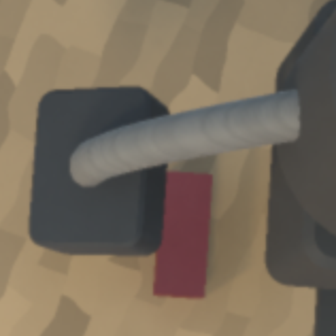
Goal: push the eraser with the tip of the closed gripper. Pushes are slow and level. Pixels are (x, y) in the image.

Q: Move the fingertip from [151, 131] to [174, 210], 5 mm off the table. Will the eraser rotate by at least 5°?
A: No.
